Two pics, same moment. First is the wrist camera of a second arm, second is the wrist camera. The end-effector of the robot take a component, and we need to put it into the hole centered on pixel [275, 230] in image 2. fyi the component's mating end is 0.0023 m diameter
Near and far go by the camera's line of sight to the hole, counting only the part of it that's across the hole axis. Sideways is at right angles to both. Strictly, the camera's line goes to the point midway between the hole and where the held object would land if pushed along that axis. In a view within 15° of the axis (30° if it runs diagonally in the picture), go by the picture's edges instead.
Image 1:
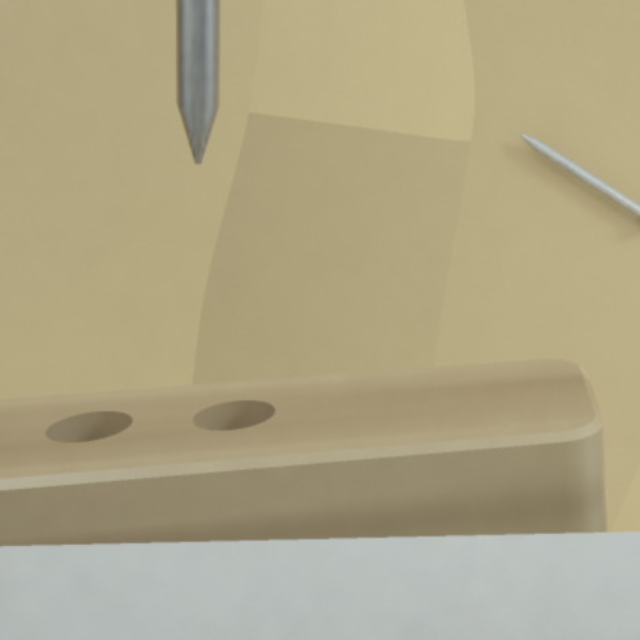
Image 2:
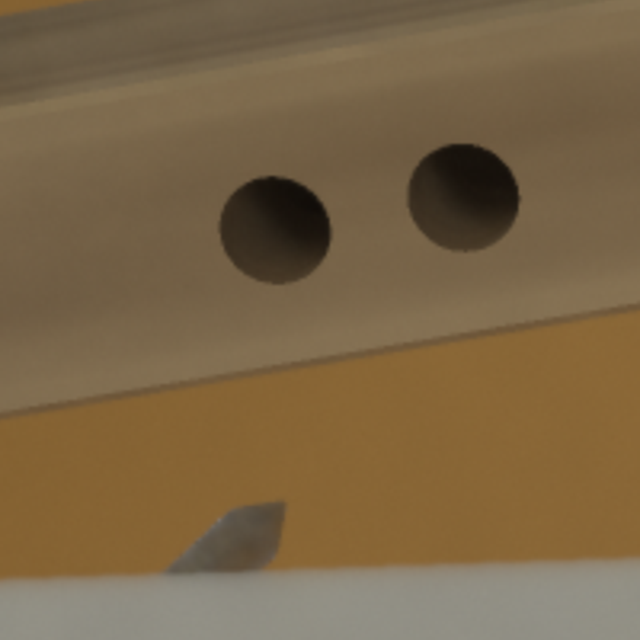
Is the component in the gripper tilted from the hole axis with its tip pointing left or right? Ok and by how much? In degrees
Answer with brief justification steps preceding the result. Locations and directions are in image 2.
Tip at [282, 505]
10 mm back along its center line: [176, 606]
If it were straight, that would be at [223, 611]
The difference has a component of 47.1 px left
At about 30.8 px/mm, that's 47.1 / 30.8 = 1.5 mm
Its rear end leans asin(1.5 / 10) = 9° that way, so its tip points right
So: 9 deg right

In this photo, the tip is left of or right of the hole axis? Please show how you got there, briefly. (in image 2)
Tip at [282, 505], hole at [275, 230]
Gap along the axis ≈ 12.7 mm
Pushed straight in, it lands at [343, 395]
Its miss has a component of 60.7 px right
Scale that way ≈ 25.34 px/mm
Offset = 60.7 / 25.34 = 2.4 mm
So: Right

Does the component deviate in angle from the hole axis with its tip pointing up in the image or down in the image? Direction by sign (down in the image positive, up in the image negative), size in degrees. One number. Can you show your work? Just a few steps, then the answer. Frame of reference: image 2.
Tip at [282, 505]
10 mm back along its center line: [176, 606]
If it were straight, that would be at [223, 611]
The difference has a component of 3.3 px up in the image
At about 28.94 px/mm, that's 3.3 / 28.94 = 0.1 mm
Its rear end leans asin(0.1 / 10) = 1° that way, so its tip points down in the image
So: 1

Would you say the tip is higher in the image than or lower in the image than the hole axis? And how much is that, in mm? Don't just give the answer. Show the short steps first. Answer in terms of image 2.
Tip at [282, 505], hole at [275, 230]
Gap along the axis ≈ 12.7 mm
Pushed straight in, it lands at [343, 395]
Its miss has a component of 164.7 px down in the image
Scale that way ≈ 24.41 px/mm
Offset = 164.7 / 24.41 = 6.7 mm
So: 6.7 mm lower
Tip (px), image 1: [197, 163]
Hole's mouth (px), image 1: [234, 415]
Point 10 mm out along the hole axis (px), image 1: [207, 239]
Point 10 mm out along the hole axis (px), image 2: [221, 301]
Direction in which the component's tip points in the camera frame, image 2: [0.17, -0.24, 0.96]
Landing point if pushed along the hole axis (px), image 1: [229, 372]

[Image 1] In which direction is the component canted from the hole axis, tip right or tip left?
Left
